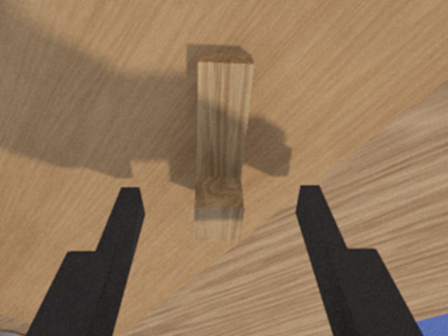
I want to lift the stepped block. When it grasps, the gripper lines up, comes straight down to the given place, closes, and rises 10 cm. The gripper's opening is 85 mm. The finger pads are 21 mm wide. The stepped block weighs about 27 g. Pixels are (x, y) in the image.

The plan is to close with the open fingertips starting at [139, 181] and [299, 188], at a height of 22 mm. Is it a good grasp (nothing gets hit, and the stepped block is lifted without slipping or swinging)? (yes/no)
yes
